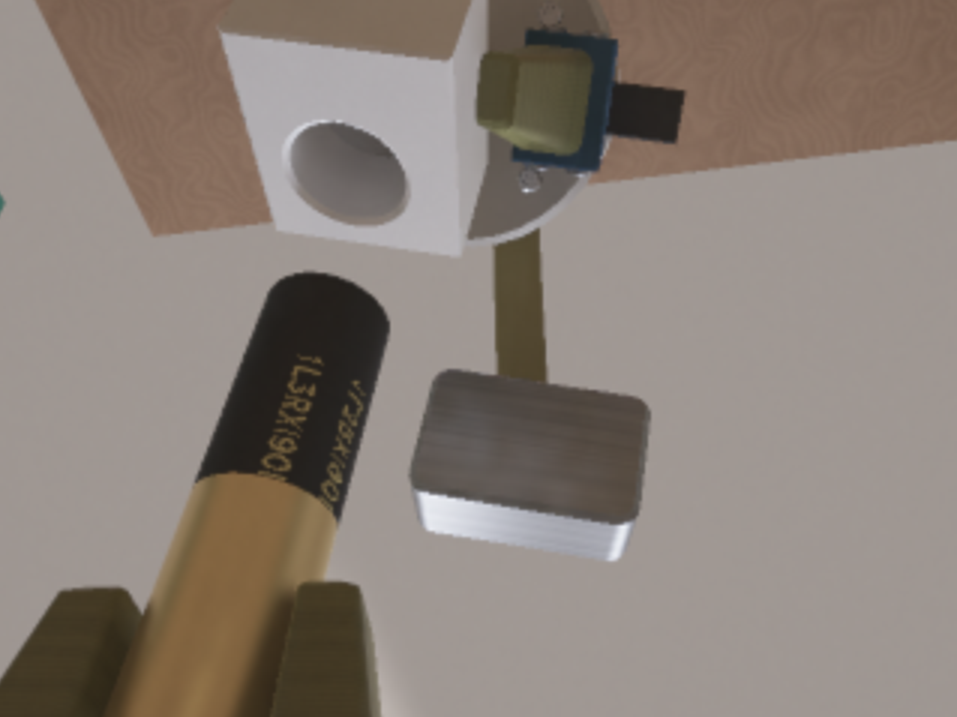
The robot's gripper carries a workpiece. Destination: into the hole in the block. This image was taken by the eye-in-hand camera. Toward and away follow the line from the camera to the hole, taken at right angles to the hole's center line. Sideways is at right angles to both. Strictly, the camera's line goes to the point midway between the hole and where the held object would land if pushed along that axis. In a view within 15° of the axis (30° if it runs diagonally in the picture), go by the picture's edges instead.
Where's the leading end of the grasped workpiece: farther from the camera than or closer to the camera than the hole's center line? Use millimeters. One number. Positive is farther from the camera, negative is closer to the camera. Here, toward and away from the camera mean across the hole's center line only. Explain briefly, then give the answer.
Leading end at [329, 316], hole at [346, 176]
Gap along the axis ≈ 29.6 mm
Pushed straight in, it lands at [392, 147]
Its miss has a component of 46.3 px closer to the camera
Scale that way ≈ 5.46 px/mm
Offset = 46.3 / 5.46 = 8.5 mm
=> -8.5
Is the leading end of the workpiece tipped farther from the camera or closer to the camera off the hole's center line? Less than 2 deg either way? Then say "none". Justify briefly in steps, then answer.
Leading end at [329, 316]
30 mm back along its center line: [254, 545]
If it were straight, that would be at [241, 551]
The difference has a component of 9.1 px closer to the camera
At about 3.79 px/mm, that's 9.1 / 3.79 = 2.4 mm
Its rear end leans asin(2.4 / 30) = 5° that way, so its leading end points farther from the camera
=> Farther
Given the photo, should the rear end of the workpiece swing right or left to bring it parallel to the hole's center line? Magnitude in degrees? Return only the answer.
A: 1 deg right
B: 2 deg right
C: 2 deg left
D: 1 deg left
C
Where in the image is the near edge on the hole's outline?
[362, 134]
